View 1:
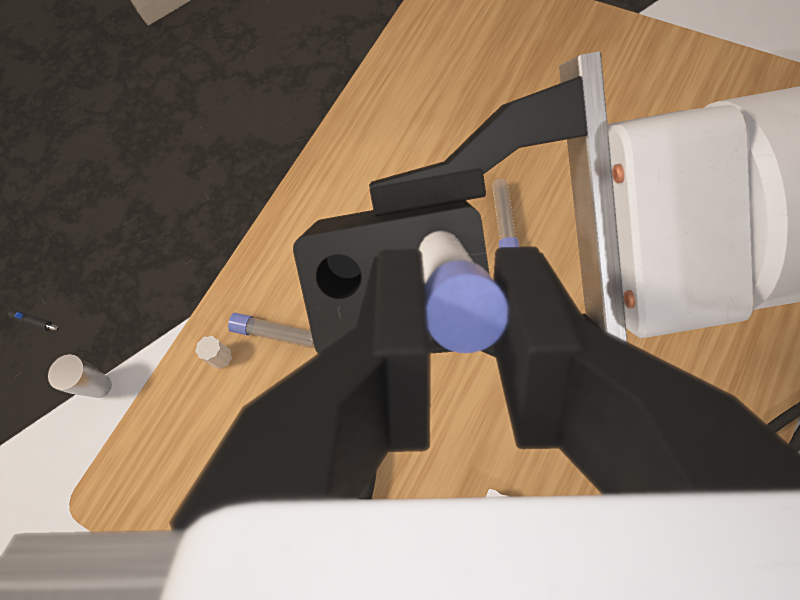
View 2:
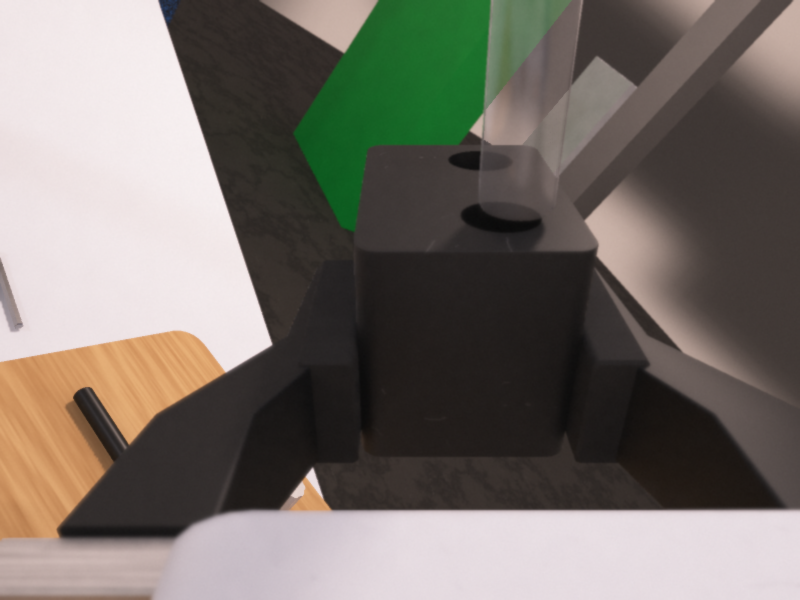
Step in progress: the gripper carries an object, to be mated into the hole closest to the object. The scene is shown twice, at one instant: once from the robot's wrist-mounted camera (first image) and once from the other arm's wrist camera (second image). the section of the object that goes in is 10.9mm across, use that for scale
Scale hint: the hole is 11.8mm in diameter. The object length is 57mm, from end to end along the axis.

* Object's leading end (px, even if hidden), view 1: (440, 252)
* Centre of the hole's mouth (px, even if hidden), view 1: (440, 258)
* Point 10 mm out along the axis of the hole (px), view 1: (443, 266)
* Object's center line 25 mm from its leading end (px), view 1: (449, 272)
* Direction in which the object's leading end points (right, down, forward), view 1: [-0.01, -0.25, 0.97]
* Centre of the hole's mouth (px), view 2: (500, 216)
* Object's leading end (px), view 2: (515, 207)
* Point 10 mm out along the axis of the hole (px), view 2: (506, 148)
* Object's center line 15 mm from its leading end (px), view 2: (526, 99)
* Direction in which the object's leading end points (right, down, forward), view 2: [0.00, 0.86, 0.51]
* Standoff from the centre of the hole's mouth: 1.5 mm
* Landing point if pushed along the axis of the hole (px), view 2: (514, 216)
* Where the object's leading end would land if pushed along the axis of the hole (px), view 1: (440, 251)
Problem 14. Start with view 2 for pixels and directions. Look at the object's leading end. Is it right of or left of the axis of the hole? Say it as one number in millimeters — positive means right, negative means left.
2.0
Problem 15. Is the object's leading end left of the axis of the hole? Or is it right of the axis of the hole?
Right
